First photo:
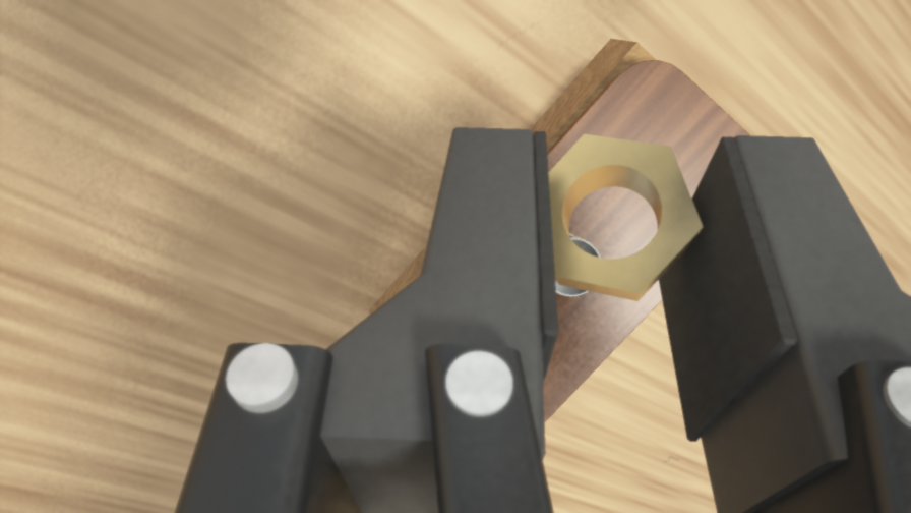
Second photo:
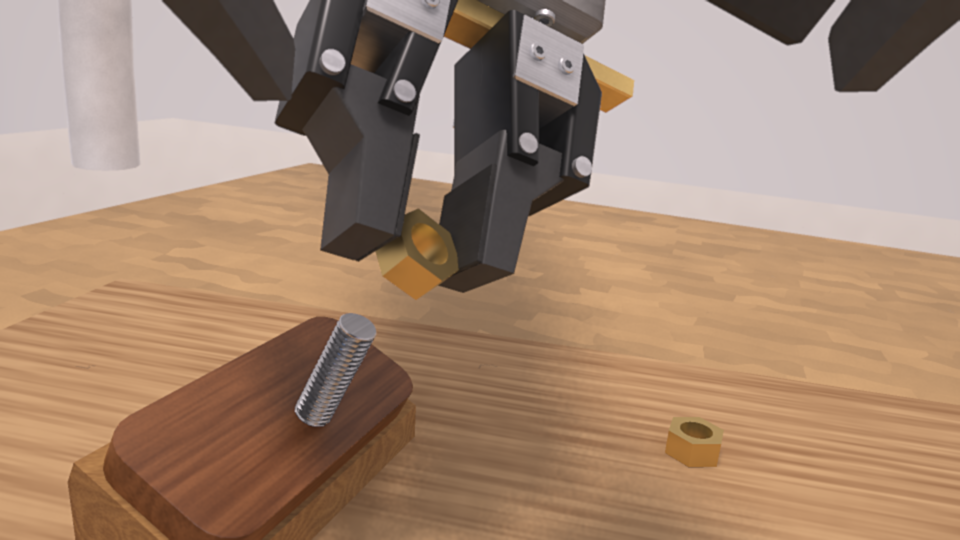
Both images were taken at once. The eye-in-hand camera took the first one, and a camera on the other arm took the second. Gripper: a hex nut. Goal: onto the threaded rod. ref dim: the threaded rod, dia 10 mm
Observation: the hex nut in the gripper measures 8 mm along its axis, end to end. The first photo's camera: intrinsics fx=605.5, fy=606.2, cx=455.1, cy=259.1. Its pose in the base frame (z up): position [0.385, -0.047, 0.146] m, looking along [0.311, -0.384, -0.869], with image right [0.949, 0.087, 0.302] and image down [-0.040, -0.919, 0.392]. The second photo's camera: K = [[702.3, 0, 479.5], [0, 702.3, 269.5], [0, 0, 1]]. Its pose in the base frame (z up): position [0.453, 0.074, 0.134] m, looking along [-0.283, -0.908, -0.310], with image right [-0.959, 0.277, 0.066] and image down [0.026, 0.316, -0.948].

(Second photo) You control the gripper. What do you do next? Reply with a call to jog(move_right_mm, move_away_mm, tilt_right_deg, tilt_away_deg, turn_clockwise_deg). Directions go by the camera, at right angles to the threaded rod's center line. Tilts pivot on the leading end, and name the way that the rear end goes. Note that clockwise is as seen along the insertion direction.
jog(-2.7, 7.4, -19, 9, 0)
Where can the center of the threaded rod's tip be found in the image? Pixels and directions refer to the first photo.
[572, 267]
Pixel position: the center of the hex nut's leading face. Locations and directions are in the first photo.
[612, 228]
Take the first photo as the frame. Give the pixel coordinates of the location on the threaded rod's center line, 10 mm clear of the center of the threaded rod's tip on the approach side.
[583, 276]
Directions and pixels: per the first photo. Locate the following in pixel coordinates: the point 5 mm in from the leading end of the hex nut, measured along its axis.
[611, 218]
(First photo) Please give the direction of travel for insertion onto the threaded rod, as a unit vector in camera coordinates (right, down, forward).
[0.03, -0.11, 0.99]
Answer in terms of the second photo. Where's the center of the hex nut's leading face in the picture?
[404, 264]
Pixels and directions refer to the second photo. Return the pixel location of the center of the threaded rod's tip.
[358, 325]
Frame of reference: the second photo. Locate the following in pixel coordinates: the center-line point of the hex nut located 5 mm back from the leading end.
[419, 252]
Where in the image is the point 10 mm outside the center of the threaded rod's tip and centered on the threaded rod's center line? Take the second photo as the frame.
[374, 294]
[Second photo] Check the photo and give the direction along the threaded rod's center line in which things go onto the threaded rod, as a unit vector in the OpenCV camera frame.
[-0.46, 0.78, 0.43]
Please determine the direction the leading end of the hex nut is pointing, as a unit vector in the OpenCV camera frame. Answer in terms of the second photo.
[-0.70, 0.51, 0.51]
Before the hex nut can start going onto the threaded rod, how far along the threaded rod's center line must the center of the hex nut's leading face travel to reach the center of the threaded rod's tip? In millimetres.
24.7 mm
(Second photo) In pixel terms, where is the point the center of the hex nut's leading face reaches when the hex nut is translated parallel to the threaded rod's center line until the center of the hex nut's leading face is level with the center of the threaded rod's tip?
[360, 346]
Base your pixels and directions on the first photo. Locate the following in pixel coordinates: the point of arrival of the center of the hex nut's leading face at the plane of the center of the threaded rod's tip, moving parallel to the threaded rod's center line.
[576, 218]
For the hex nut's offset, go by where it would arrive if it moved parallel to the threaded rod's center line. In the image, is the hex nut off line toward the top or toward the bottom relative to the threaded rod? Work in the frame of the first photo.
Toward the top
